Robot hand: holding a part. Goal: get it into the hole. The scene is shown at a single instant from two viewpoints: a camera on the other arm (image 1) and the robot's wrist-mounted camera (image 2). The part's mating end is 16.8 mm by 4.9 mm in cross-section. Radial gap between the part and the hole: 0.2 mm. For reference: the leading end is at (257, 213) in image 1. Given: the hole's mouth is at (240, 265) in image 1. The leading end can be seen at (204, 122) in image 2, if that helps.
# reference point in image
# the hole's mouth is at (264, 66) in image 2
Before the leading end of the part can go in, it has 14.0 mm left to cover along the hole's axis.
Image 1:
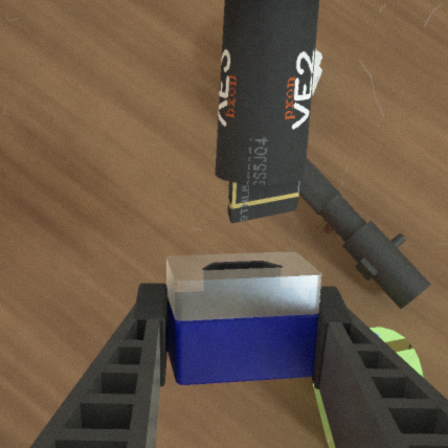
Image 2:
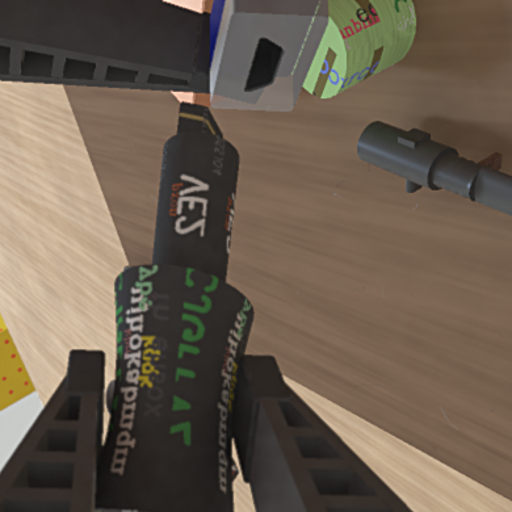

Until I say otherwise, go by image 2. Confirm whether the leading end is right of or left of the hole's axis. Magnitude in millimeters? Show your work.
Leading end at (204, 122), hole at (264, 66)
Gap along the axis ≈ 14.0 mm
Pushed straight in, it lands at (204, 63)
Its miss has a component of 60.0 px left
Scale that way ≈ 4.76 px/mm
Offset = 60.0 / 4.76 = 12.6 mm
Final answer: Left, 12.6 mm

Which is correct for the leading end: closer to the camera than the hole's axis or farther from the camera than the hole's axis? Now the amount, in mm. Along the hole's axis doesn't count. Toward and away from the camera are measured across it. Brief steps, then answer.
Image 2: leading end at (204, 122), hole at (264, 66)
Image 1: leading end at (257, 213), hole at (240, 265)
Let g be the gap along the axis, d the offset away from image 2's camera, and s the offset to the right in image 2
s ≈ -12.6 mm
In image 2 it looks 9.7 mm out along the axis: 0.81 g + 0.59 d + 0.03 s = 9.7
In image 1 it looks 2.9 mm across the axis (right is positive): 0.92 d - 0.39 s = 2.9
Solving: g = 14.0 mm, d = -2.2 mm
Final answer: Closer, 2.2 mm

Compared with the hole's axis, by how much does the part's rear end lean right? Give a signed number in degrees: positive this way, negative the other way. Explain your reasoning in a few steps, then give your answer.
Leading end at (204, 122)
50 mm back along its center line: (180, 352)
If it were straight, that would be at (205, 354)
The difference has a component of 24.7 px left
At about 5.22 px/mm, that's 24.7 / 5.22 = 4.7 mm
Its rear end leans asin(4.7 / 50) = 5° that way, so its leading end points right
Final answer: -5

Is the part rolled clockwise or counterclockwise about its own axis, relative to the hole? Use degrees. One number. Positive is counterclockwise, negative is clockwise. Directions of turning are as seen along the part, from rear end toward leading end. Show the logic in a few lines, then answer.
Across its leading end, its midline runs from (194, 124) to (215, 121)
Matched to the hole, that would run from (193, 121) to (216, 124)
So it's rolled about 27° counterclockwise
Final answer: +27

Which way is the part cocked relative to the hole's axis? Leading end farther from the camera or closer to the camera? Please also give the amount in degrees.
Farther, 1°

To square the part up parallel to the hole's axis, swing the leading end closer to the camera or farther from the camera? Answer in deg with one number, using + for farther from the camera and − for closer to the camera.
-1
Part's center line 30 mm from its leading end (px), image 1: (269, 44)
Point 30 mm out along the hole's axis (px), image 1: (245, 123)
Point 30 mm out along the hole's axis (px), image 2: (267, 195)
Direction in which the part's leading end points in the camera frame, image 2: [0.11, -0.96, 0.24]
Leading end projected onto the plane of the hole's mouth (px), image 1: (254, 282)

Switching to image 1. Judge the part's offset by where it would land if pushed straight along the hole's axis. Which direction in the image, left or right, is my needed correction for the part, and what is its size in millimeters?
Left, 3.1 mm

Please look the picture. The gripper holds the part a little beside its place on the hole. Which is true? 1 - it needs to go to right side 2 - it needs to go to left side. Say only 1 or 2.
2

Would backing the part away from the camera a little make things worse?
No
